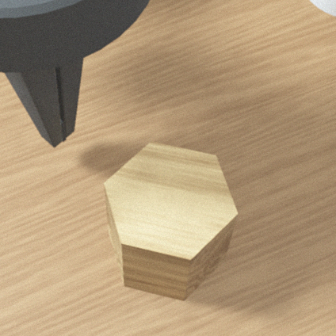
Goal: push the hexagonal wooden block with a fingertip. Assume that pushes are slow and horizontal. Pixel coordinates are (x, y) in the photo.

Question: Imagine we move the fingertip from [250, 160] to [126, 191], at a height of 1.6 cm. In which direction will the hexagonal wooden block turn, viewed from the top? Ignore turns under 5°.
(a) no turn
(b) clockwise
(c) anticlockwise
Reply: c
